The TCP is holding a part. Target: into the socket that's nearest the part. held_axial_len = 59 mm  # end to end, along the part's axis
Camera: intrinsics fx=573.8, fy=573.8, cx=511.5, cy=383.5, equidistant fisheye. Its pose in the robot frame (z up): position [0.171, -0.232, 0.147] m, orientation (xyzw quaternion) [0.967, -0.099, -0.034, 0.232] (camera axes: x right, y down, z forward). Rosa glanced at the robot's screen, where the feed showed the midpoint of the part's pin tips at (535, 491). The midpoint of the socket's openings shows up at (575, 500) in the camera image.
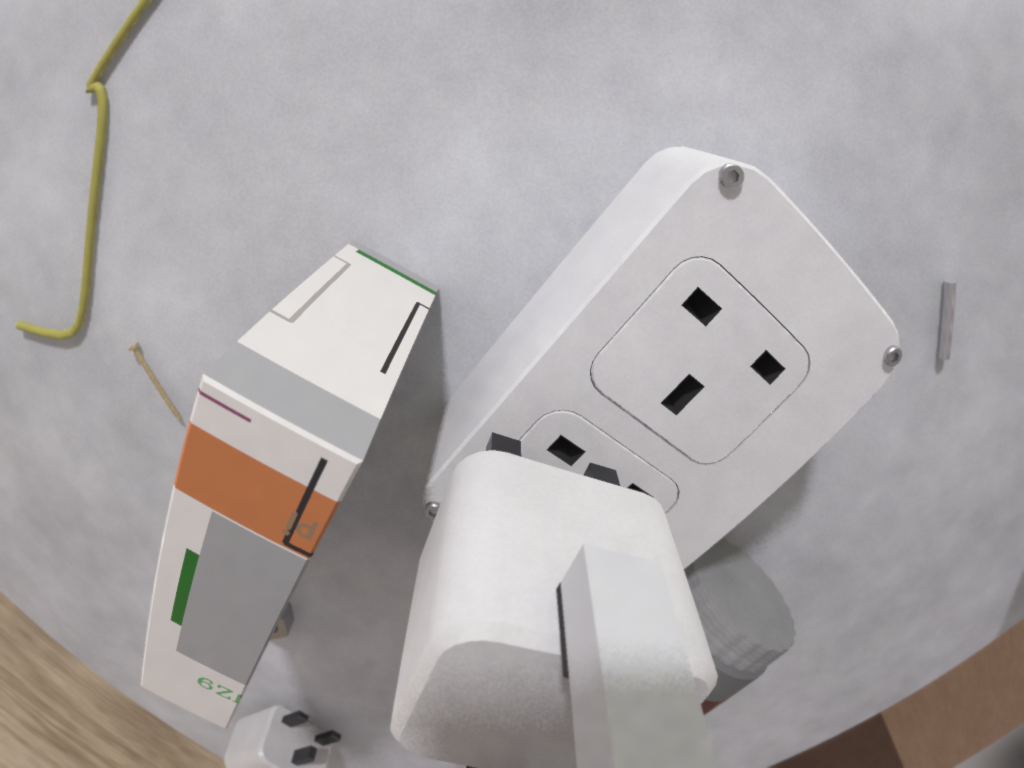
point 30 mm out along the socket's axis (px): (585, 594)
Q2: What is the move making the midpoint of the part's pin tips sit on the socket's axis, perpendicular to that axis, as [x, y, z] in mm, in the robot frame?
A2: [7.9, -9.4, 0.0]
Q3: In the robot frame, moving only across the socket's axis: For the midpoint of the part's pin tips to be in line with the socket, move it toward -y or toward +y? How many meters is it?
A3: 0.0094 m -y
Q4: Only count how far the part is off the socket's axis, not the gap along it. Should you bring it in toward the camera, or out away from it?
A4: Out away from it
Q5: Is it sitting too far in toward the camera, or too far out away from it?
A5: Too far in toward the camera
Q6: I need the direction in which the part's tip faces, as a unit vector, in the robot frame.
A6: [-0.03, -0.02, -1.00]
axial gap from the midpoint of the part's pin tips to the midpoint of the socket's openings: 0.0065 m
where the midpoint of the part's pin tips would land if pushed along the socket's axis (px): (535, 474)
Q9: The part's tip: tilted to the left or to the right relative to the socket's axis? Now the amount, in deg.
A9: 1° left
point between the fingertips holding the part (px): (541, 672)
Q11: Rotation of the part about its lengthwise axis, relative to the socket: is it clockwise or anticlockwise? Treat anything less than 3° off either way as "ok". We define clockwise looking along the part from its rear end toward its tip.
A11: anticlockwise
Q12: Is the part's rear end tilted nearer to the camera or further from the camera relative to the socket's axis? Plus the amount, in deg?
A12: 1° nearer
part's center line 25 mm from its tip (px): (540, 570)
